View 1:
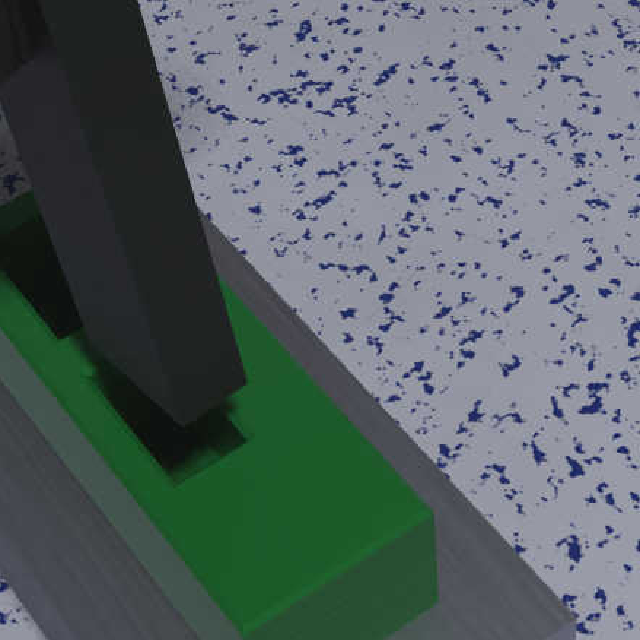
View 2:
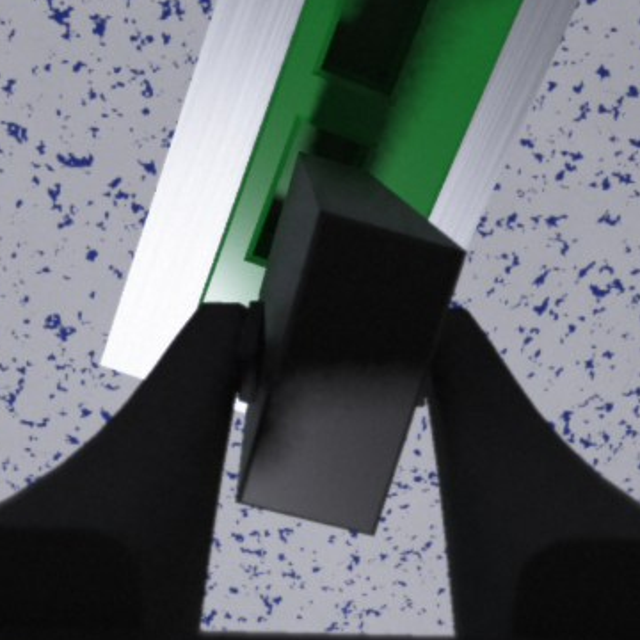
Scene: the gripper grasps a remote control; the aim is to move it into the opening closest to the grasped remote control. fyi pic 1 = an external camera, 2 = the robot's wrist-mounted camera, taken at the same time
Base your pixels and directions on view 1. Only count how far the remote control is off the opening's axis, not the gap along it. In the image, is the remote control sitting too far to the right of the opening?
Yes

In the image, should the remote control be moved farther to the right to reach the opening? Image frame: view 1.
No

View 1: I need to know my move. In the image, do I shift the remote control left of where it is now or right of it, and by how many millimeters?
Left of it, 2.4 mm

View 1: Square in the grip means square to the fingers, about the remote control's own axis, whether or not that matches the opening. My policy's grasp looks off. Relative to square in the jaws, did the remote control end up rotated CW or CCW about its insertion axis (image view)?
CW

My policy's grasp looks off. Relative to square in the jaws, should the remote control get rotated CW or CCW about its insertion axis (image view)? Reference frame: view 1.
CCW

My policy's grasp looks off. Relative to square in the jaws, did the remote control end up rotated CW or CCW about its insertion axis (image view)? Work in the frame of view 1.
CW

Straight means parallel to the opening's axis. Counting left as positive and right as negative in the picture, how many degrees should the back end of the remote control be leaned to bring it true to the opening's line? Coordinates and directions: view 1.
-3°

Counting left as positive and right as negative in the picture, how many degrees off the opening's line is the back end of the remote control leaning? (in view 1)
3°

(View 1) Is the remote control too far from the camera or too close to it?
Too close to the camera, by 1.8 mm.

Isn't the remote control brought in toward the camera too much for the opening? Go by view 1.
Yes

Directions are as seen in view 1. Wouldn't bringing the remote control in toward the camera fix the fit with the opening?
No

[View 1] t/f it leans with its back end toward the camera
false

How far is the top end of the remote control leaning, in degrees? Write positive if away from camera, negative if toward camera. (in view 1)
+7°

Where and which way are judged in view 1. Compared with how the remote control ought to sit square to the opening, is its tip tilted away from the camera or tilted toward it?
Toward it

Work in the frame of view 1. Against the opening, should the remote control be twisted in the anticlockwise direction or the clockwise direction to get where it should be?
clockwise
